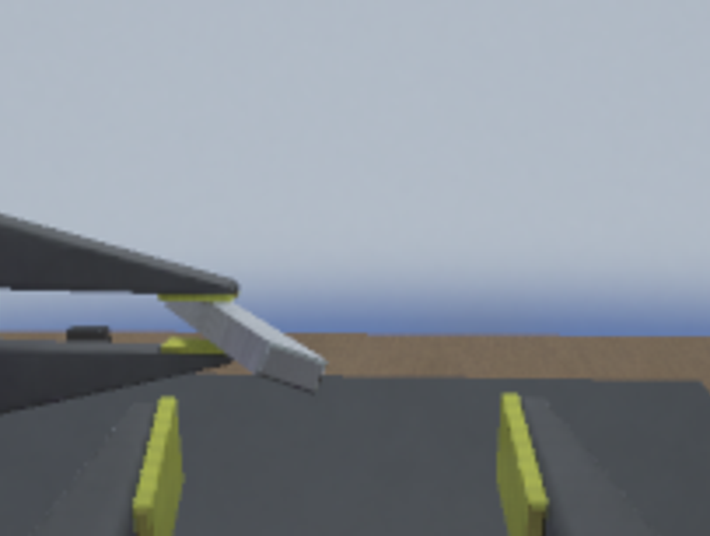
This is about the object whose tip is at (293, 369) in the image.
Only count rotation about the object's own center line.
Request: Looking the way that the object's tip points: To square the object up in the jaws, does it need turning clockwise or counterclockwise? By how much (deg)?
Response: 23.5° clockwise
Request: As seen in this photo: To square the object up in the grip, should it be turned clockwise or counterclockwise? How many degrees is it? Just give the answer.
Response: 23.5° counterclockwise
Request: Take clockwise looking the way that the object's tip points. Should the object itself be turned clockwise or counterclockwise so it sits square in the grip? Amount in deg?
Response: 23.5° clockwise
